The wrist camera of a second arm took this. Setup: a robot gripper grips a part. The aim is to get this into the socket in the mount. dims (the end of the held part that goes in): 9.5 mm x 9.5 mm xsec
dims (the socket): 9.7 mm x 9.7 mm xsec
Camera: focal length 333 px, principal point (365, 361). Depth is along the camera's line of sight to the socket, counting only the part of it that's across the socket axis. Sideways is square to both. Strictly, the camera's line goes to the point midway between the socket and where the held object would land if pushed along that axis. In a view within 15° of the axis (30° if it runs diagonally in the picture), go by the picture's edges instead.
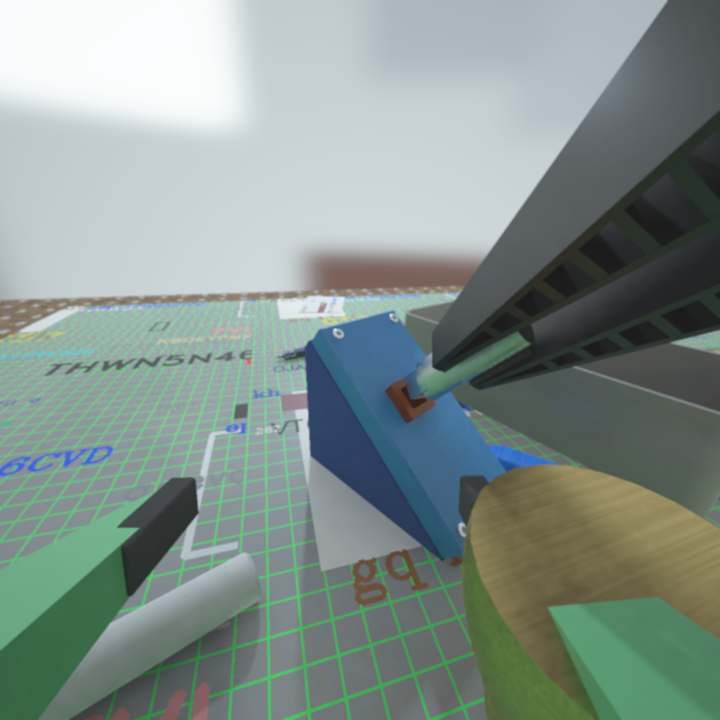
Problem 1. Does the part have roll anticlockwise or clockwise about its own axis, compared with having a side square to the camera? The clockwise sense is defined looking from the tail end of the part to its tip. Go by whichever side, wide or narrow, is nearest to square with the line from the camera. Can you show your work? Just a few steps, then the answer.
Across its tip, its midline runs from (412, 376) to (419, 397)
Square to the camera, that would run from (409, 377) to (422, 396)
So it's rolled about 19° clockwise
Final answer: clockwise
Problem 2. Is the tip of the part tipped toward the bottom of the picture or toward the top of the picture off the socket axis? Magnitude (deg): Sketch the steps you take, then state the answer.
Tip at (416, 387)
10 mm back along its center line: (431, 377)
If it were straight, that would be at (431, 374)
The difference has a component of 2.0 px toward the bottom of the picture
At about 2.74 px/mm, that's 2.0 / 2.74 = 0.7 mm
Its tail end leans asin(0.7 / 10) = 4° that way, so its tip points toward the top of the picture
Final answer: up, 4°
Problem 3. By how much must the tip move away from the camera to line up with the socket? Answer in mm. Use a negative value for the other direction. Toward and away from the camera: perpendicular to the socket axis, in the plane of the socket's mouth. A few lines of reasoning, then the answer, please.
Tip at (416, 387), socket at (414, 394)
Gap along the axis ≈ 5.1 mm
Pushed straight in, it lands at (408, 392)
Its miss has a component of 3.1 px nearer to the camera
Scale that way ≈ 1.71 px/mm
Offset = 3.1 / 1.71 = 1.8 mm
Final answer: 1.8
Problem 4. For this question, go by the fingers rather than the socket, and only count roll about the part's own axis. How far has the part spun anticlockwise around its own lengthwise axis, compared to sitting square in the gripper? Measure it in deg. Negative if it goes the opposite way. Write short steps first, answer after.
Across its tip, its midline runs from (412, 376) to (419, 397)
Square in the fingers, that would run from (416, 377) to (415, 397)
So it's rolled about 27° anticlockwise
Final answer: 27
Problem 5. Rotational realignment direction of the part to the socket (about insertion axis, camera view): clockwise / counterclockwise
counterclockwise
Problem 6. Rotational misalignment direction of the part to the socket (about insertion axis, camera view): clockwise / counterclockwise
clockwise
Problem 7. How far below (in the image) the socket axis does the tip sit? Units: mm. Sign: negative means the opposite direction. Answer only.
-1.9
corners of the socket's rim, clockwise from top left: (399, 388), (414, 381), (427, 400), (413, 409)
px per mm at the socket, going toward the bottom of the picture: 2.5
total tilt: 6°
